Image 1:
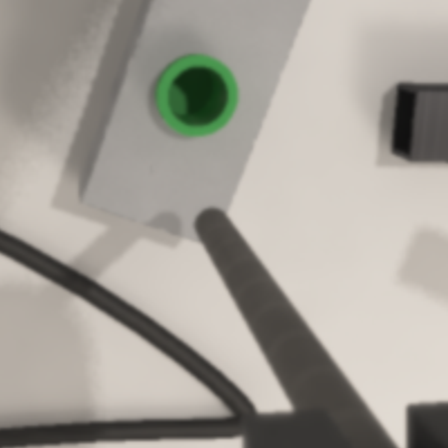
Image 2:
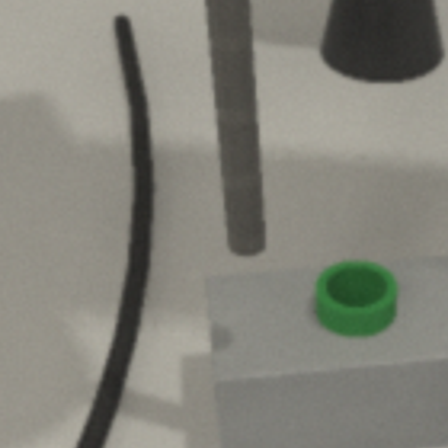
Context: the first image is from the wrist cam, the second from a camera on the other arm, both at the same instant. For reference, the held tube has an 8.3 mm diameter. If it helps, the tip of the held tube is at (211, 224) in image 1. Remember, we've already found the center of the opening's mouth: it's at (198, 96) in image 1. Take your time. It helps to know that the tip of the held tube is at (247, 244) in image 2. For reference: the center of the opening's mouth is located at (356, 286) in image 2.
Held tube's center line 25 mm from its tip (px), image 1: (226, 248)
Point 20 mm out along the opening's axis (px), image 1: (207, 104)
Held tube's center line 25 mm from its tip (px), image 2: (239, 150)
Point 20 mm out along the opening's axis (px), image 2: (356, 221)
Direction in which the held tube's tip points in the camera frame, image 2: [-0.03, 0.74, 0.68]
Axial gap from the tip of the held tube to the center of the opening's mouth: 24.1 mm
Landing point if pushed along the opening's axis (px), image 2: (253, 324)
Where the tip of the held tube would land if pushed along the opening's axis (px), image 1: (199, 206)

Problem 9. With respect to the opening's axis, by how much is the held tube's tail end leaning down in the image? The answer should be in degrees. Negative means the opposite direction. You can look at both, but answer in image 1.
0

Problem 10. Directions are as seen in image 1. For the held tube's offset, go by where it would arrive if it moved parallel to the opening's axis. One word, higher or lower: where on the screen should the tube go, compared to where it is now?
higher

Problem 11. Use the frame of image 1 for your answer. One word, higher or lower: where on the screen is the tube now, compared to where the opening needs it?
lower
